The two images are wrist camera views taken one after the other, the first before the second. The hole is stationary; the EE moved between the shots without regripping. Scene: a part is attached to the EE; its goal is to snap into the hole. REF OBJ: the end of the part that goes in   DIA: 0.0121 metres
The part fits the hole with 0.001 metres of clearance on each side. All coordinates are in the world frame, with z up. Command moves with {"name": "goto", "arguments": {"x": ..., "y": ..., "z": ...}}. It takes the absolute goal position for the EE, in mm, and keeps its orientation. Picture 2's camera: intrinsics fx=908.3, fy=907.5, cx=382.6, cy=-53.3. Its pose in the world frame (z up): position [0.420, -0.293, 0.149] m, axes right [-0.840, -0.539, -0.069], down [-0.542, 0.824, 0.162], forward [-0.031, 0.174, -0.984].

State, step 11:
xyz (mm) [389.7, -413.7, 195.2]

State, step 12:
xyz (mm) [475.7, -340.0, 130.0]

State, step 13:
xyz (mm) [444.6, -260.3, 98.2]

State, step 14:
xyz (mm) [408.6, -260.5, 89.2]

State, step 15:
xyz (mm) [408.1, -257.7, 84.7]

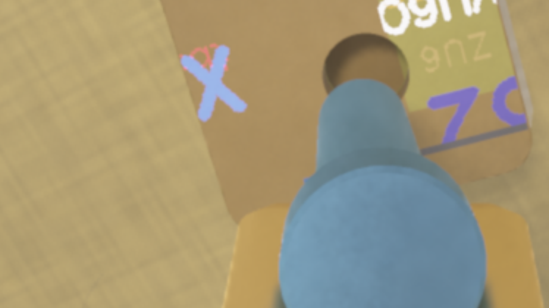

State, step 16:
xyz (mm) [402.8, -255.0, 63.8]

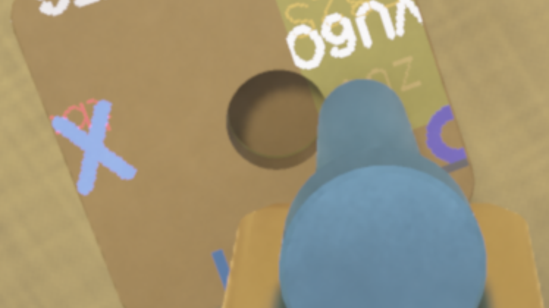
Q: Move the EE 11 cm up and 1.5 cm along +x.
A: {"name": "goto", "arguments": {"x": 417.8, "y": -255.0, "z": 173.8}}
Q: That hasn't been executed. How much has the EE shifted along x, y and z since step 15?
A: [-5.3, 2.7, -20.9]
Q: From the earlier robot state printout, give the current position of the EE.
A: [402.8, -255.0, 63.8]
